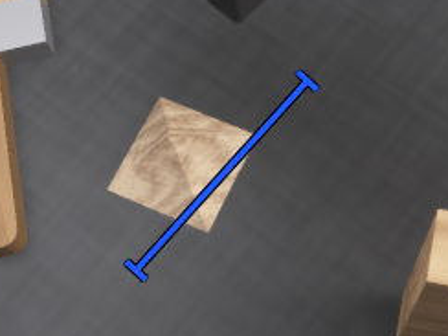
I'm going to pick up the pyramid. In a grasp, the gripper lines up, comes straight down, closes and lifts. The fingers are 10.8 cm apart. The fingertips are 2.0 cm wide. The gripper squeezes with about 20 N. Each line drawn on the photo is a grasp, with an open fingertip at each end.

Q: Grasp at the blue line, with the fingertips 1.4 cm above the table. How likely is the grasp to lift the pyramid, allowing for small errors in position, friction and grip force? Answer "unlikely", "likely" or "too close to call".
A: unlikely
